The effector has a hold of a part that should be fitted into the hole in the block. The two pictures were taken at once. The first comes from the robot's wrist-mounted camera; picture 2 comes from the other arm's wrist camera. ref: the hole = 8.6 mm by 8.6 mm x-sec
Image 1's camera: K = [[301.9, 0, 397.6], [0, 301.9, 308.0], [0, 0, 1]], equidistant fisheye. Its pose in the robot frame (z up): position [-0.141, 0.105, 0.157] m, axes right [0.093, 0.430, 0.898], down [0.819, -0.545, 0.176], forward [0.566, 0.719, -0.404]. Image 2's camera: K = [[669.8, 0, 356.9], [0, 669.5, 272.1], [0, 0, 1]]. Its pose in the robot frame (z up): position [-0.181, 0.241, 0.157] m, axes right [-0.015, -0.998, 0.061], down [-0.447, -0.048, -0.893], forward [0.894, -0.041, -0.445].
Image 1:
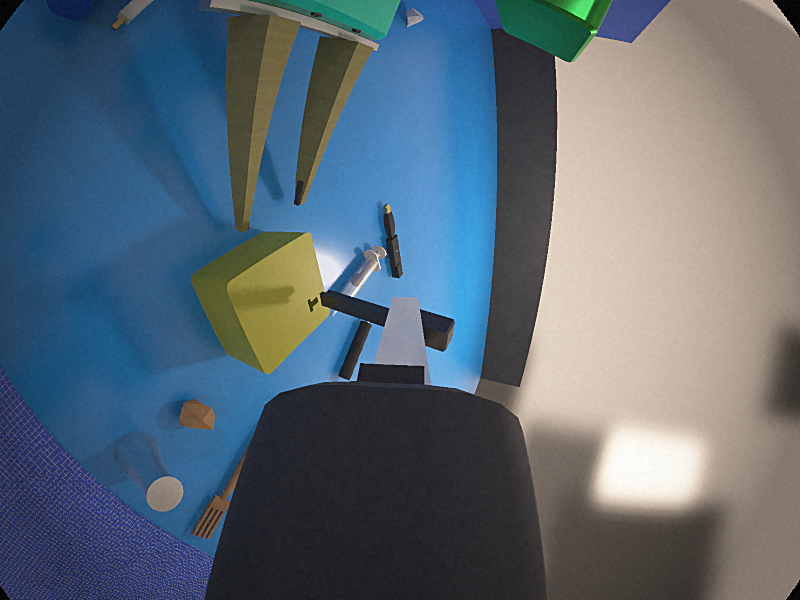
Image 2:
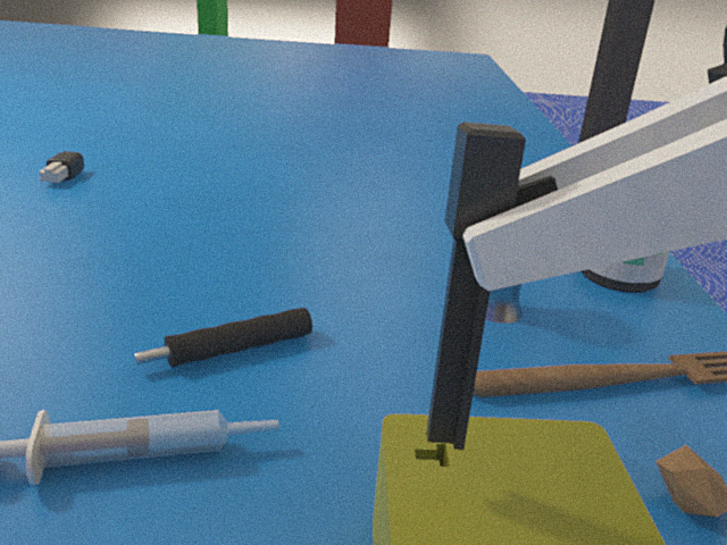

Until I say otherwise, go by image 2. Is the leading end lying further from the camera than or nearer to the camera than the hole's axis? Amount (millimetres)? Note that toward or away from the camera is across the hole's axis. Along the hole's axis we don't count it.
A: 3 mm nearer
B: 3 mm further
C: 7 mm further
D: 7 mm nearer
D
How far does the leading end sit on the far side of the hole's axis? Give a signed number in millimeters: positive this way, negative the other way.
-7
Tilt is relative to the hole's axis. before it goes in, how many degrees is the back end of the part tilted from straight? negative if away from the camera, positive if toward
-6°
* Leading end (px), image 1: [325, 295]
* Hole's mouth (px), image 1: [313, 302]
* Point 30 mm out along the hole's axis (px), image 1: [354, 311]
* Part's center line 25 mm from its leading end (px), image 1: [361, 307]
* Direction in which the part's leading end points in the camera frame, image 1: [-0.89, -0.27, 0.36]
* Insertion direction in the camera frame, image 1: [-0.90, -0.18, 0.40]
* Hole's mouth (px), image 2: [431, 454]
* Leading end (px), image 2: [444, 438]
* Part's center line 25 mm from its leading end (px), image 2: [458, 346]
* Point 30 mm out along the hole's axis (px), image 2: [445, 358]
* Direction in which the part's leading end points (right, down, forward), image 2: [-0.08, 0.93, 0.35]
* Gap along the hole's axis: 12 mm
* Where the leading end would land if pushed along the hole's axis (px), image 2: [438, 476]
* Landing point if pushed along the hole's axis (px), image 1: [309, 292]
